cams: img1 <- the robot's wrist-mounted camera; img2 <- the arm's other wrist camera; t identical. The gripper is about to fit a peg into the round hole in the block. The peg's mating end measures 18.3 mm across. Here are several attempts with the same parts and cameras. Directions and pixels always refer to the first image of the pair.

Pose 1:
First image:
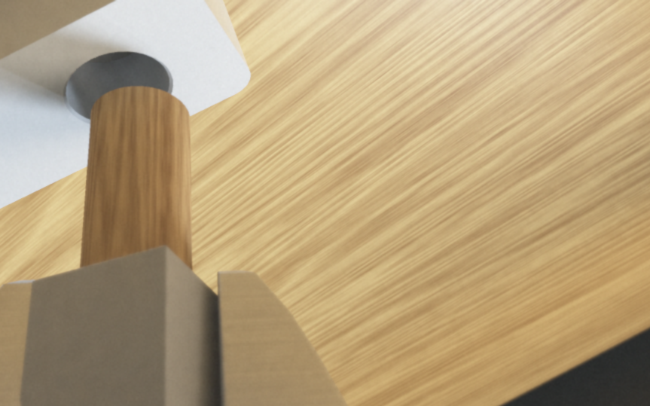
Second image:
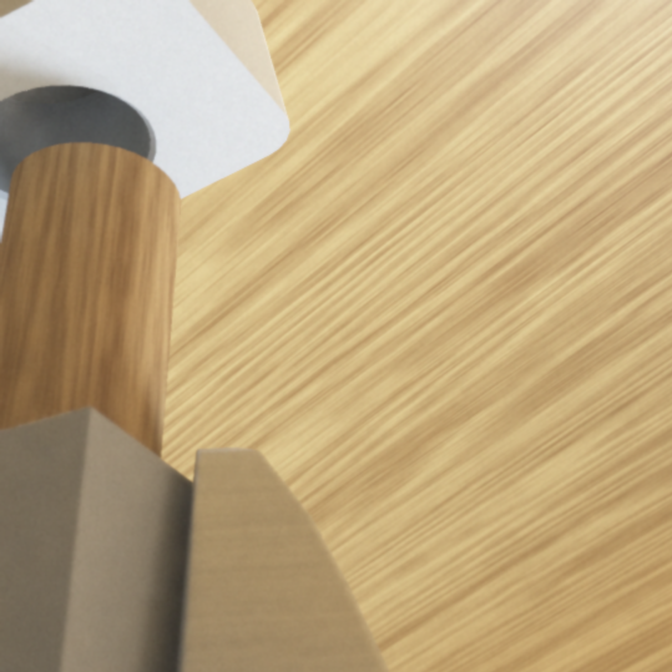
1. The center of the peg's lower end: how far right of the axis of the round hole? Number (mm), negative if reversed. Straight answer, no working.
3
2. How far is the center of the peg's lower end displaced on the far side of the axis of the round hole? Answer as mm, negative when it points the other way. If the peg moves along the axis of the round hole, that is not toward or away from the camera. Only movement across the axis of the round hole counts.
1
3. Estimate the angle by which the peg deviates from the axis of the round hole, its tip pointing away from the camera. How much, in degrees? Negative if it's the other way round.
1
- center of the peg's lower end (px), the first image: (141, 119)
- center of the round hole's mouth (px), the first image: (119, 91)
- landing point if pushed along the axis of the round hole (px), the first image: (134, 92)
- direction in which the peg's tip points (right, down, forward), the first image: [-0.11, -0.84, 0.53]

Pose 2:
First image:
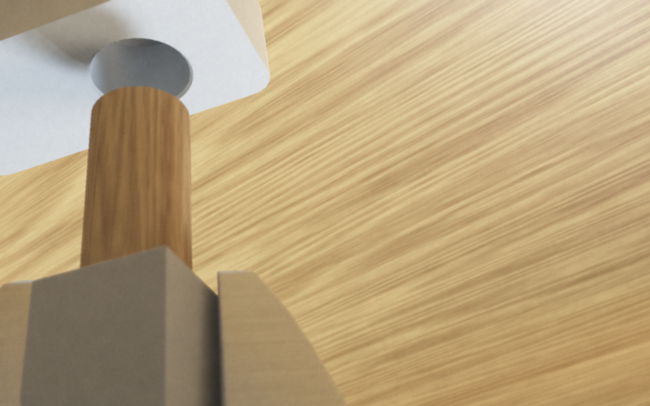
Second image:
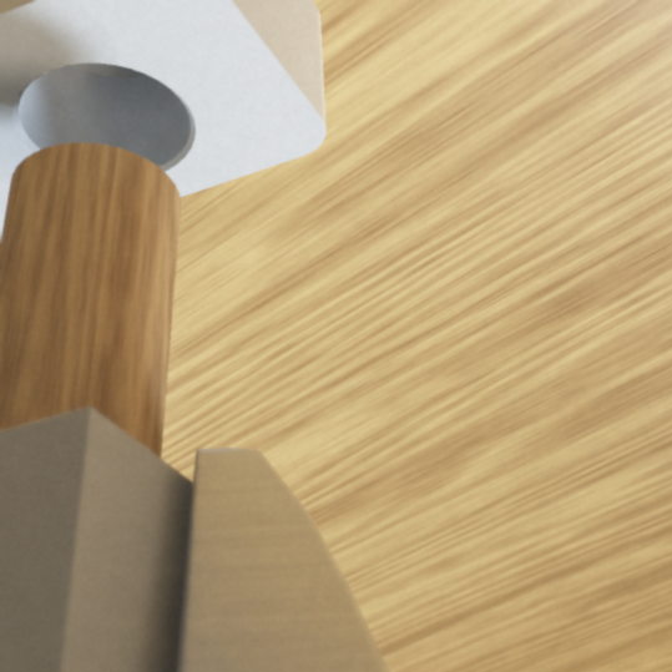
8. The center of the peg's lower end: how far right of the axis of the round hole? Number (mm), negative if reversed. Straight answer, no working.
0
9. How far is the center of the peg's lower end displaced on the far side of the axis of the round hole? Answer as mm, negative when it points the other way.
-2
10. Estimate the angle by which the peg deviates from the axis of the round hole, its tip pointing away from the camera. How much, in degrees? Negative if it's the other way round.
0
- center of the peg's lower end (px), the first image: (141, 119)
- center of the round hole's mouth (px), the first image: (140, 75)
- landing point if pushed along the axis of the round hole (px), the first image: (140, 68)
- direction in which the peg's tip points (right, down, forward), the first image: [-0.11, -0.84, 0.53]
